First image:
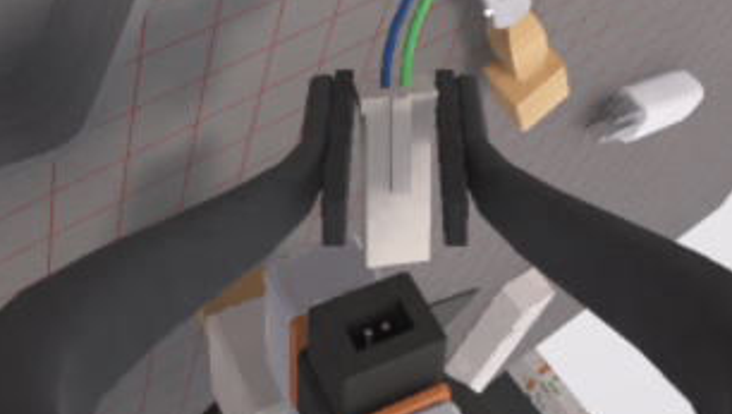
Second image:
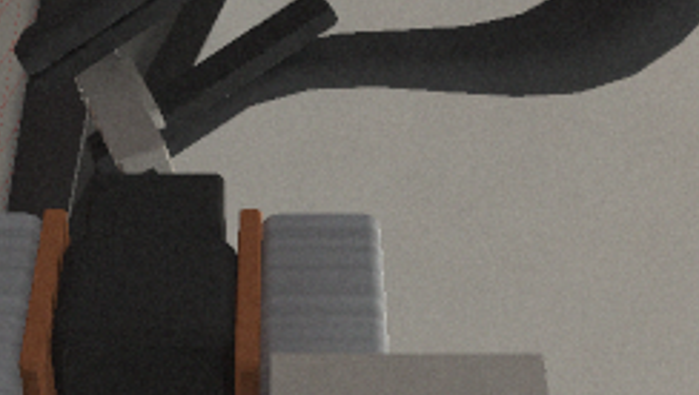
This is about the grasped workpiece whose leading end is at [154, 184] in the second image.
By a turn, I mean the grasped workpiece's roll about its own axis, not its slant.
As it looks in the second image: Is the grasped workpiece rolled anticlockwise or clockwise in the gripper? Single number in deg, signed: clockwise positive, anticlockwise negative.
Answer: 12

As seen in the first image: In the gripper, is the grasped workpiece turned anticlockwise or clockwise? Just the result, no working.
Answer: Anticlockwise

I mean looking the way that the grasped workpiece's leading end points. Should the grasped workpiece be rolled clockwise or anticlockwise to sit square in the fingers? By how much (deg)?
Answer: Clockwise, 12°
